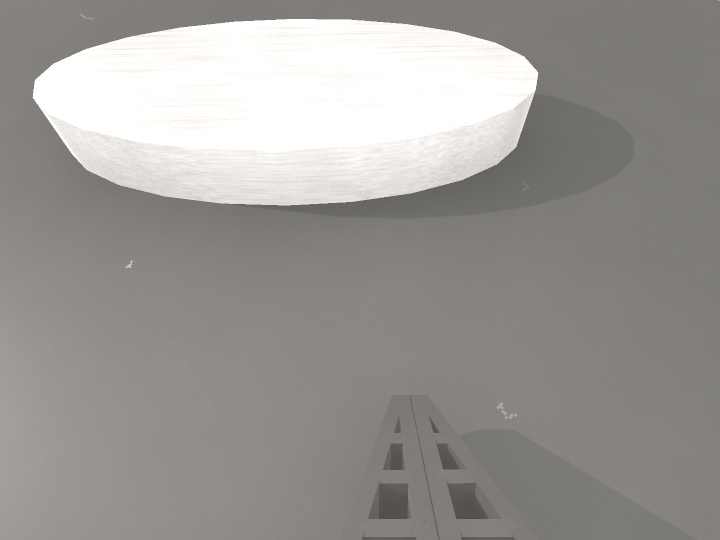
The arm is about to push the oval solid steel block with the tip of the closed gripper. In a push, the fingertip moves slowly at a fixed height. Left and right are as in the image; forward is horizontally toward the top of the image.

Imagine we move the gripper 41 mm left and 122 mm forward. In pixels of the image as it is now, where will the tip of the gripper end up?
[282, 91]

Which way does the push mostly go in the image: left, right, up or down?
up

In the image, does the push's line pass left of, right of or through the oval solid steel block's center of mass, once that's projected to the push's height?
Through it

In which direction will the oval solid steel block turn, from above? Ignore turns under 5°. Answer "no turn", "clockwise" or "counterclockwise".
no turn
